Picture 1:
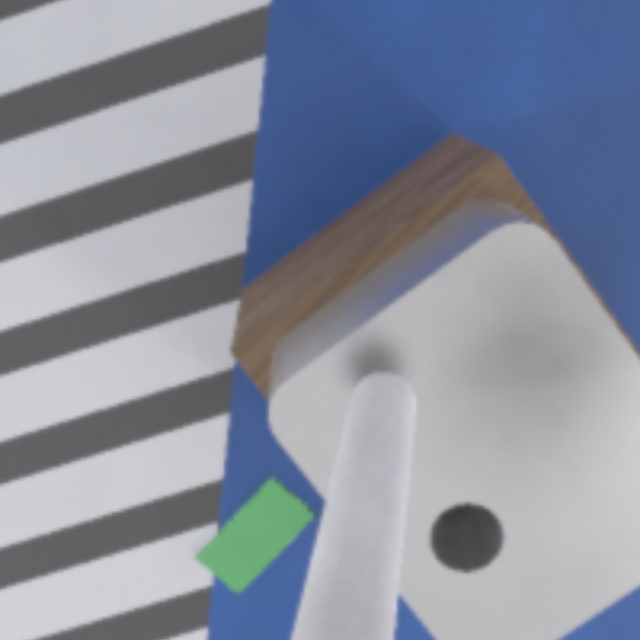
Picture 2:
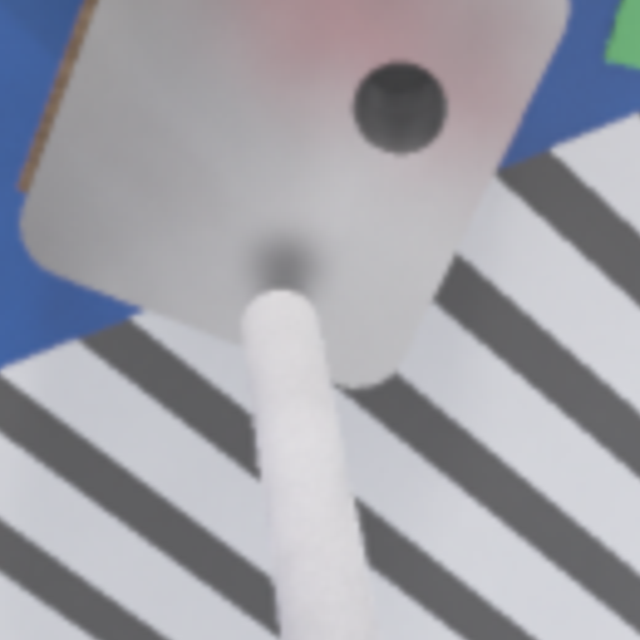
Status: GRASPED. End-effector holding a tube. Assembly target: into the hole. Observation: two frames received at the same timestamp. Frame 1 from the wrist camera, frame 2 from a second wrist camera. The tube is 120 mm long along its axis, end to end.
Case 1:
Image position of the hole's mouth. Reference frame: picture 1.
[466, 537]
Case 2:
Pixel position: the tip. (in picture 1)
[383, 402]
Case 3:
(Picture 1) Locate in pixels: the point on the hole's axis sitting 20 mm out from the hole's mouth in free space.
[487, 593]
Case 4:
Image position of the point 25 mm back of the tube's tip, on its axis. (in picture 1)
[372, 471]
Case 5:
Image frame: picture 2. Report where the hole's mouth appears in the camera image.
[400, 108]
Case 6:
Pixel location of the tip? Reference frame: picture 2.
[279, 323]
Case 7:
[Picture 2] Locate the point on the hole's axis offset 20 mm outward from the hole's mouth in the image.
[401, 158]
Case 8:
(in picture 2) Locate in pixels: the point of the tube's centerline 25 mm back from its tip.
[296, 424]
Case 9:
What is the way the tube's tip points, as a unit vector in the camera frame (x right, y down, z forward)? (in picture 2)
[-0.16, -0.54, 0.83]
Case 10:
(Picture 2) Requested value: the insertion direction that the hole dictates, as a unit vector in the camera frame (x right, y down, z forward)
[-0.03, -0.47, 0.88]
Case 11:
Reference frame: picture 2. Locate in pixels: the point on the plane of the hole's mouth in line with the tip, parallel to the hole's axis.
[283, 295]
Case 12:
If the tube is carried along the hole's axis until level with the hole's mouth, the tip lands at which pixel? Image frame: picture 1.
[378, 384]
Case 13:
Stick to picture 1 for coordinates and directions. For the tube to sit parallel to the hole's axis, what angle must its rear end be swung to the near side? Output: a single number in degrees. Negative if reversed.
1.1
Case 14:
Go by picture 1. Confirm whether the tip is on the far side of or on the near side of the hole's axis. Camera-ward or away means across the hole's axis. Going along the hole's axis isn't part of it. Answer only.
Near side
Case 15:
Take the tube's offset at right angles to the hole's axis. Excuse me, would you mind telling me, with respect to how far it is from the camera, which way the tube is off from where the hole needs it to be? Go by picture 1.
Too near the camera
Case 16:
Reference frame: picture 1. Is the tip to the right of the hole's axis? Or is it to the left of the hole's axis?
Left
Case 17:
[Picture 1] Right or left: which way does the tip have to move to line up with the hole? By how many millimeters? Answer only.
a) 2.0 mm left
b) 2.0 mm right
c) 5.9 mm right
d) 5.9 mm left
c
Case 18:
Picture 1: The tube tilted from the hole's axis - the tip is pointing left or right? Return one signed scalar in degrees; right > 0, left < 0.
9.1
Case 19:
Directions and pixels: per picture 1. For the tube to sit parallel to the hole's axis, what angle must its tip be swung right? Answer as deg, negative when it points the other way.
-9.1
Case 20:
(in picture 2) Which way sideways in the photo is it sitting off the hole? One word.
left
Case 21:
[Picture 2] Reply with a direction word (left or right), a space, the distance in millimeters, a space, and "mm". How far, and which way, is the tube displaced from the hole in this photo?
left 13.8 mm
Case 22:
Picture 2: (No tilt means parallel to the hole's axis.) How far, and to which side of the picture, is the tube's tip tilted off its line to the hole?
7.8° to the left
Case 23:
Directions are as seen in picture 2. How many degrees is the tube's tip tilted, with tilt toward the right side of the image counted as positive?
-7.8°
